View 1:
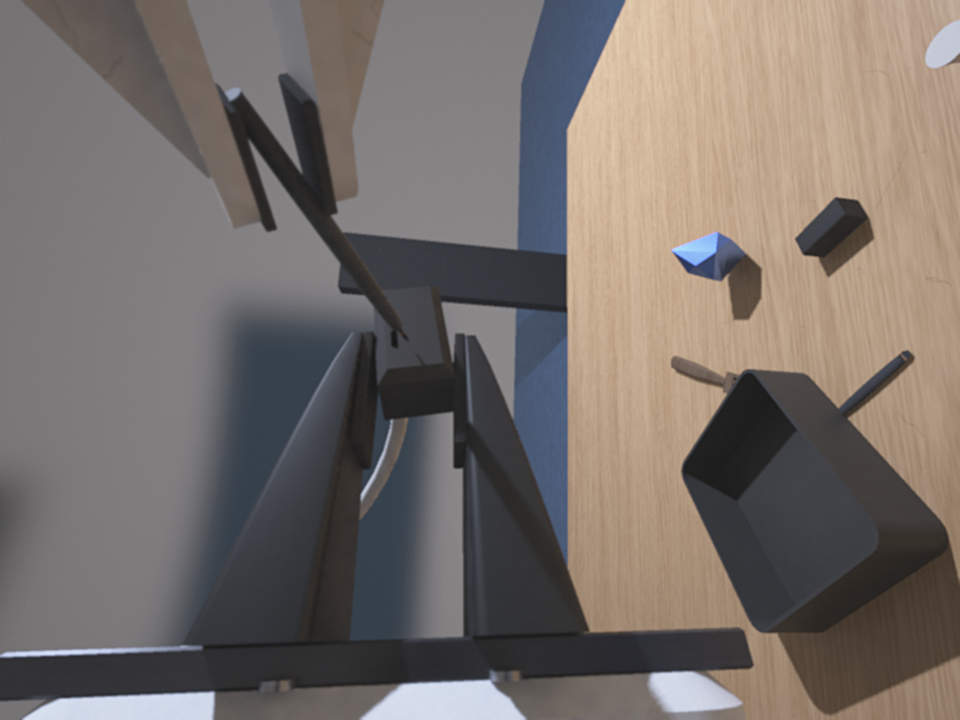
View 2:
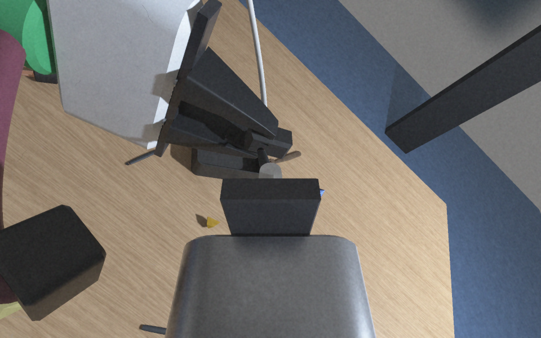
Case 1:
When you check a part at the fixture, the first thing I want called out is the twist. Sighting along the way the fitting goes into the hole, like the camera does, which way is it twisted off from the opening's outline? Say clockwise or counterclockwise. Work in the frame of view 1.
counterclockwise

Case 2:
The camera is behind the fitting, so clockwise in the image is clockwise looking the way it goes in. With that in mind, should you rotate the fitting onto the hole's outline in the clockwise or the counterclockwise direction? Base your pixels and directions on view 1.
Rotate it in the clockwise direction.

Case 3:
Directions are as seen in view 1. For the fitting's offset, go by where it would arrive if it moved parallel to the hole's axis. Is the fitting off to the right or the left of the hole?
It's off to the right.

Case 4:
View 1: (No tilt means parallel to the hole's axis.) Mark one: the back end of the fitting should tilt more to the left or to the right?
right

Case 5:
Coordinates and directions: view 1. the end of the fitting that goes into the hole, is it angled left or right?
right

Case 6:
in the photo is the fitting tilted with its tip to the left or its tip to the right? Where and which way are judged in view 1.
right

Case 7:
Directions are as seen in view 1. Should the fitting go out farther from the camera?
Yes

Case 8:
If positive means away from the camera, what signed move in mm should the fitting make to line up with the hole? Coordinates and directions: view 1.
+1.9 mm

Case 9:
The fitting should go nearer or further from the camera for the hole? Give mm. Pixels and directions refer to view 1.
Further, 1.9 mm.
